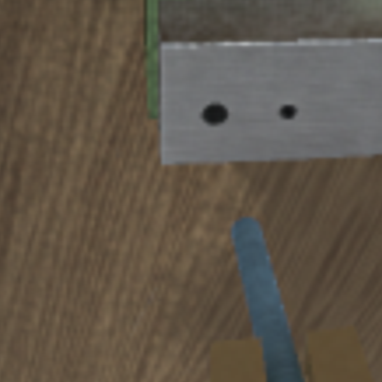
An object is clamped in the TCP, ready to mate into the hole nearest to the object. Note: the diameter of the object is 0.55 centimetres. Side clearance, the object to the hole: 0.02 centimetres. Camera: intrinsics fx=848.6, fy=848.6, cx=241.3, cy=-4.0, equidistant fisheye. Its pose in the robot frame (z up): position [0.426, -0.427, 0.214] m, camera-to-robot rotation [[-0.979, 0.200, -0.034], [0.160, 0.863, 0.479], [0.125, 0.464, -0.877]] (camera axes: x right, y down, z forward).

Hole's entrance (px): (215,114)
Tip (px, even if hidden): (245,228)
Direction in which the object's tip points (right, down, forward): [-0.14, -0.32, 0.94]
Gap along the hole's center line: 38.5 mm
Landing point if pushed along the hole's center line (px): (222,108)
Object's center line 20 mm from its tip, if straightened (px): (261,309)
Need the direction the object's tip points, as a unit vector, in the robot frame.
[0.04, 0.15, -0.99]
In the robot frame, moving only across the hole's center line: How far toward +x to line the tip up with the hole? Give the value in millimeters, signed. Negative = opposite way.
+1.9
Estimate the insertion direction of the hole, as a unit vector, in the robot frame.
[0.00, 0.00, -1.00]
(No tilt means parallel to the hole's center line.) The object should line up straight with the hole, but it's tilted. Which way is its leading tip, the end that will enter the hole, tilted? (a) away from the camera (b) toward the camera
a
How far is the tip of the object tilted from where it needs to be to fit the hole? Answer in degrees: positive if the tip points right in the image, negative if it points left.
-1.9°
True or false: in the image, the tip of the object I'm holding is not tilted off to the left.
False
